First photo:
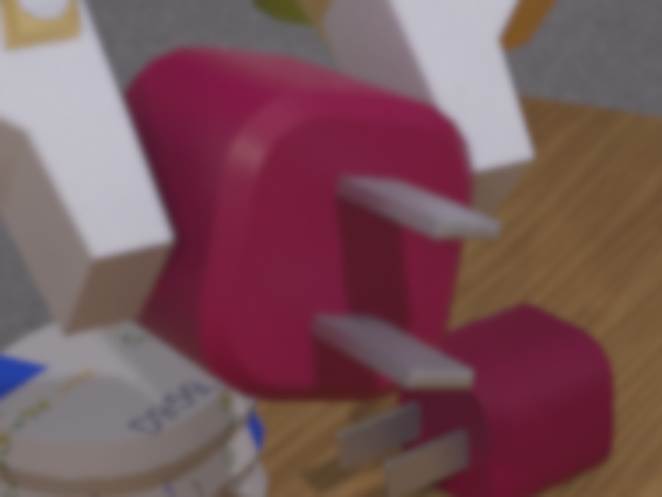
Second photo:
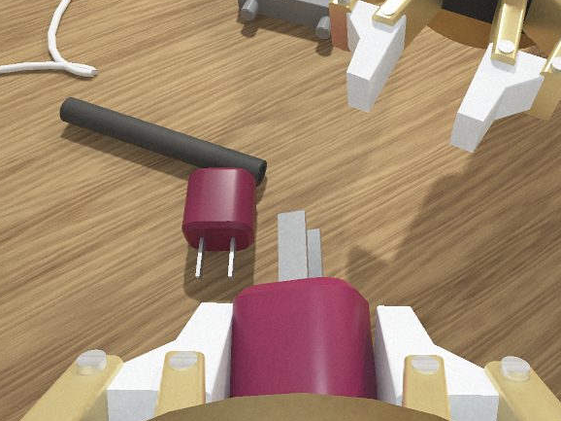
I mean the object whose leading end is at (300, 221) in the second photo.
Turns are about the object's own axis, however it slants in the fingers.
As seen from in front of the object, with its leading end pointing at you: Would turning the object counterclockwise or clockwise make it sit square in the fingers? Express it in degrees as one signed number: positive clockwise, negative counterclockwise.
-17

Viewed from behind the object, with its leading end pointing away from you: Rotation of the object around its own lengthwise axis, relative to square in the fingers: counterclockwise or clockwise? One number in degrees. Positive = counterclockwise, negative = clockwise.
17

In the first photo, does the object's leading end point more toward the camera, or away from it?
Toward

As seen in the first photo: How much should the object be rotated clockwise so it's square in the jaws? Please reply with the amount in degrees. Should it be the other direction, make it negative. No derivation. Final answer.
-17
